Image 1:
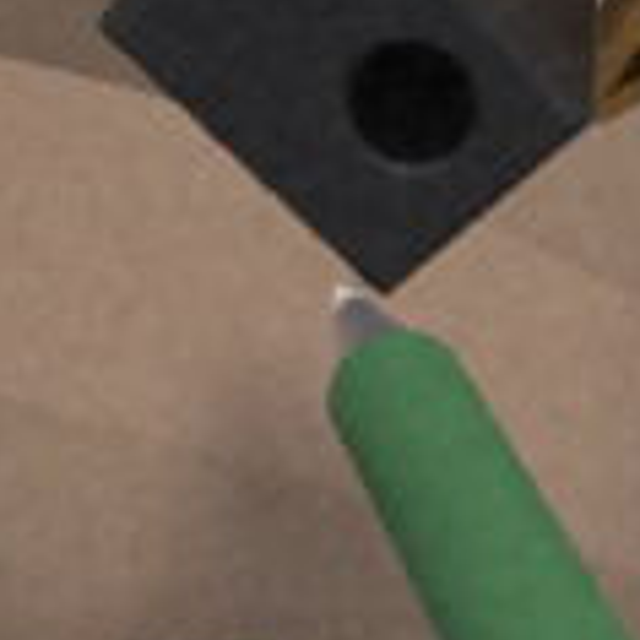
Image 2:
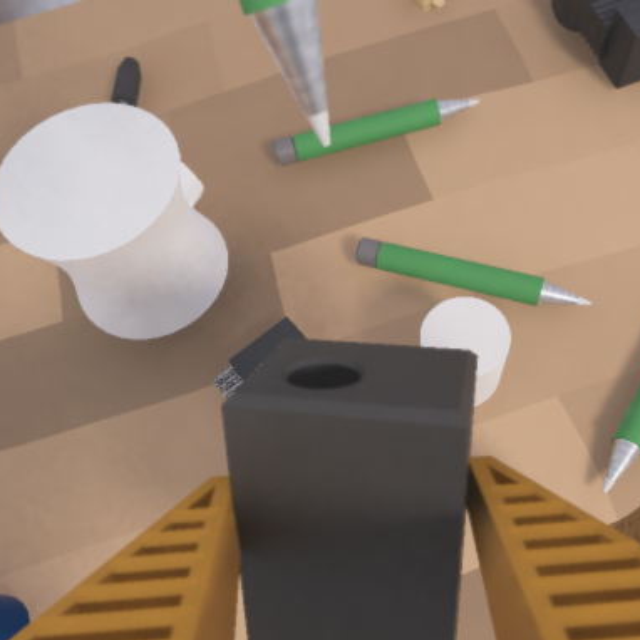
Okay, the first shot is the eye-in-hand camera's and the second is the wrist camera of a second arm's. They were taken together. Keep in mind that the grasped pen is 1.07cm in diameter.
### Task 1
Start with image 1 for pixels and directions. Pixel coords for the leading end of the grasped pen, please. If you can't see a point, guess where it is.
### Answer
[340, 290]
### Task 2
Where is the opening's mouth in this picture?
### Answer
[410, 108]
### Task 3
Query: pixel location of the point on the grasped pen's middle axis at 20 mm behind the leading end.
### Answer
[403, 404]
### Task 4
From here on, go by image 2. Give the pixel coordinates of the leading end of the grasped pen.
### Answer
[326, 145]
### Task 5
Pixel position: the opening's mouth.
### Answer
[323, 372]
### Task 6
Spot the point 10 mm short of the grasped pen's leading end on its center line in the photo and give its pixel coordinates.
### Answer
[304, 71]
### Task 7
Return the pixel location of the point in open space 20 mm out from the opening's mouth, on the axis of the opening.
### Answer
[319, 247]
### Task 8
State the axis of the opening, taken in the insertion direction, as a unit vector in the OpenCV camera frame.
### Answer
[0.01, 0.91, 0.42]
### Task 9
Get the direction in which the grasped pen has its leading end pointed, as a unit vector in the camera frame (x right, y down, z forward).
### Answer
[0.27, 0.77, 0.58]
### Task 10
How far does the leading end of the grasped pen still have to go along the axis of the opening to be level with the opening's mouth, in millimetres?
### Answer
33.9 mm
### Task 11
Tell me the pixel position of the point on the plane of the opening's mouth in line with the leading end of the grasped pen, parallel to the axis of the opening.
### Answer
[332, 363]
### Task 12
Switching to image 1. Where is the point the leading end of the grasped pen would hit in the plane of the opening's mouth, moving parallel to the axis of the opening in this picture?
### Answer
[377, 130]
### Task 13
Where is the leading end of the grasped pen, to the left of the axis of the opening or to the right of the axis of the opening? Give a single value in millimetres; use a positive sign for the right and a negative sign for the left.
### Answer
-2.6
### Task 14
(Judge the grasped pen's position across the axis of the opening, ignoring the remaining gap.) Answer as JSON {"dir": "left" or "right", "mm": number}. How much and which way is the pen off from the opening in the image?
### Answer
{"dir": "left", "mm": 2.6}
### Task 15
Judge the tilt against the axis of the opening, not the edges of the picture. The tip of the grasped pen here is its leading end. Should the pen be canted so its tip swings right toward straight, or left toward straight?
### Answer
Right
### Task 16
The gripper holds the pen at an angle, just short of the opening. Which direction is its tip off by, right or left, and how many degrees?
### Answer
Left, 19 degrees
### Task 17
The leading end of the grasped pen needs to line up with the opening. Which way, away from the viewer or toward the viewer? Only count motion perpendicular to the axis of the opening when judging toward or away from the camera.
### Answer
toward
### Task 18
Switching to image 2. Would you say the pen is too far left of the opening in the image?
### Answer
No
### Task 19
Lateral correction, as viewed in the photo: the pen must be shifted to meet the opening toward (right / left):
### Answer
Left
